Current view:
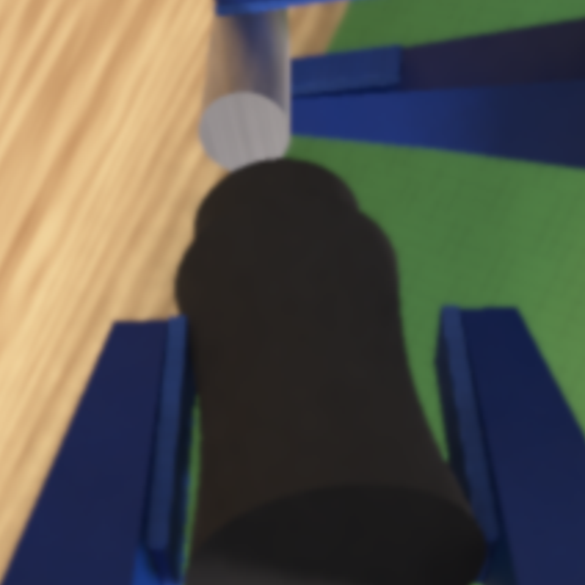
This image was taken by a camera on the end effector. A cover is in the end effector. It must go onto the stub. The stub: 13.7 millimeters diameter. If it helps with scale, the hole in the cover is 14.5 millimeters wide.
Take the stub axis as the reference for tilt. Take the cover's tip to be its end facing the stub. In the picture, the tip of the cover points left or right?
left
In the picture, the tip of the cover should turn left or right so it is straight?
right
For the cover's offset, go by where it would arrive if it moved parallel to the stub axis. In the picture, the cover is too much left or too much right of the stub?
Too much right
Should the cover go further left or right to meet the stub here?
left
